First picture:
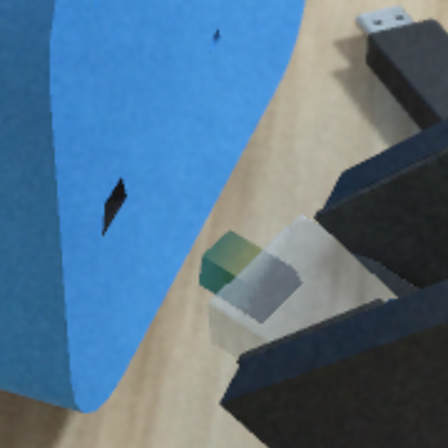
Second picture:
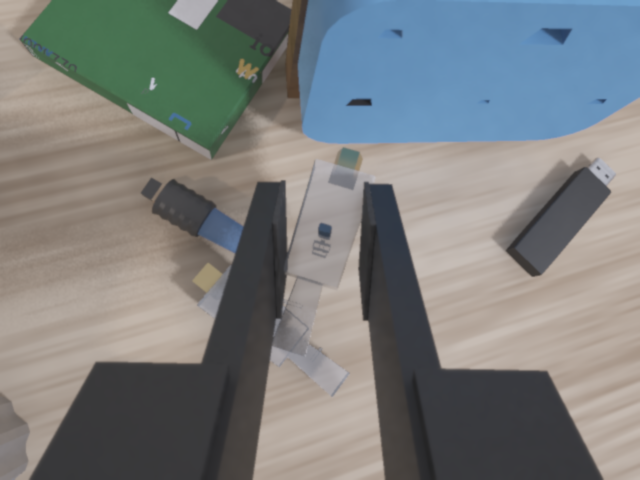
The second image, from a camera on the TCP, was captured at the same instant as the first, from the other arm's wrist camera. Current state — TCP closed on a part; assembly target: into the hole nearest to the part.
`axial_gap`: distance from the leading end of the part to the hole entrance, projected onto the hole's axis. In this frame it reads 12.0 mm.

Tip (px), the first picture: (216, 253)
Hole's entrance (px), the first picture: (114, 203)
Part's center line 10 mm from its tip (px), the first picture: (298, 303)
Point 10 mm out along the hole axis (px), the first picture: (207, 226)
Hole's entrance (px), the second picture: (360, 102)
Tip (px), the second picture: (351, 152)
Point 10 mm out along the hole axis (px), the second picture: (364, 143)
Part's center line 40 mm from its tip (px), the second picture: (297, 322)
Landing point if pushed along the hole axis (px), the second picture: (346, 102)
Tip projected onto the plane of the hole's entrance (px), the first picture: (101, 224)

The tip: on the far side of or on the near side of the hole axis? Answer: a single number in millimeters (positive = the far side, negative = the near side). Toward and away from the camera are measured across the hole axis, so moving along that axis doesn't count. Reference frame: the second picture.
-1

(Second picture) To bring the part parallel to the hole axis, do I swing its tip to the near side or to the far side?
Near side

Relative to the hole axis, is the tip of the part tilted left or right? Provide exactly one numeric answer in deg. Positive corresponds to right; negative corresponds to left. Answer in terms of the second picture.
21

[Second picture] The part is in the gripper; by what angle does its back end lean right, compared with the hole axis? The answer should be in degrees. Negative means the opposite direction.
-21

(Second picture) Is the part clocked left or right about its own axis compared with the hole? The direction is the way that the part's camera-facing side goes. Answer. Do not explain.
Left

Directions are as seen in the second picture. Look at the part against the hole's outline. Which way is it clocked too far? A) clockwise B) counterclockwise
B

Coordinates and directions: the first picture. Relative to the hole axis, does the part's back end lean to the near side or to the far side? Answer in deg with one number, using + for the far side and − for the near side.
-15

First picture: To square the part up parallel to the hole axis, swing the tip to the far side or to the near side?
Near side

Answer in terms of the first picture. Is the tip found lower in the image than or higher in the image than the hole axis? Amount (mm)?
Lower, 2 mm
